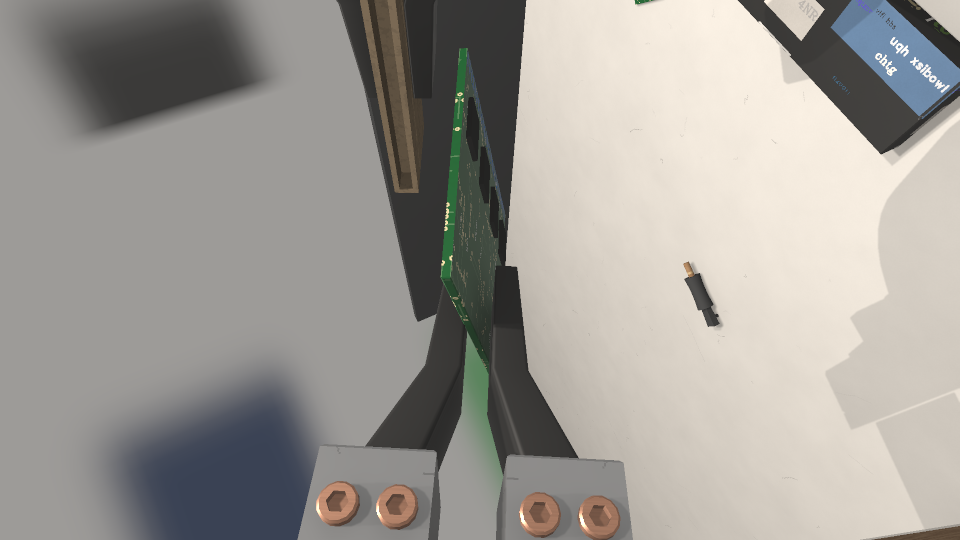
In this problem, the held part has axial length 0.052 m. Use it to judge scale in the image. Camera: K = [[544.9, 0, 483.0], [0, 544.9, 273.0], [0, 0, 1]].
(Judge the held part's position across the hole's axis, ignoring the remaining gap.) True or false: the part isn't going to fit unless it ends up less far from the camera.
True
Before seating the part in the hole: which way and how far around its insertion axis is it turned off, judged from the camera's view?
counterclockwise 11.2°
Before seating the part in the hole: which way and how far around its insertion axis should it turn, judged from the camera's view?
clockwise 11.2°
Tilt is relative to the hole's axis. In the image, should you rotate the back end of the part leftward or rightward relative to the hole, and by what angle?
Rightward, 1.5°
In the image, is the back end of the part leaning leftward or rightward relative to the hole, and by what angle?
Leftward, 1.5°
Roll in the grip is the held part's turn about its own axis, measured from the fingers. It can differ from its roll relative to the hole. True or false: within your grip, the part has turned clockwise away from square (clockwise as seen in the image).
False
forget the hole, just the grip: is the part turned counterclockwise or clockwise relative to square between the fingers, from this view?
counterclockwise
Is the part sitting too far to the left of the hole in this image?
No
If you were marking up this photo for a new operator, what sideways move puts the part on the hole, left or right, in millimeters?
Left, 22.0 mm
